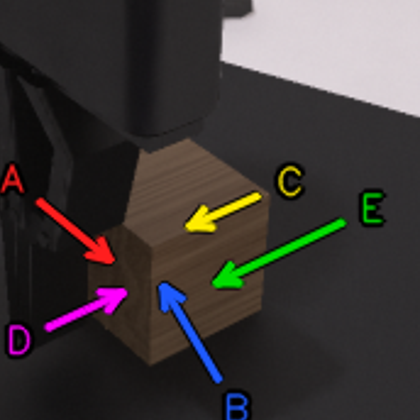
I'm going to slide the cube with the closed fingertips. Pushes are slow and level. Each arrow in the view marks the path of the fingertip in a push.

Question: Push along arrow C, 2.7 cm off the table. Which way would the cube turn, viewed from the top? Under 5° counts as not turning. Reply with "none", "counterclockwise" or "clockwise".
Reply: none
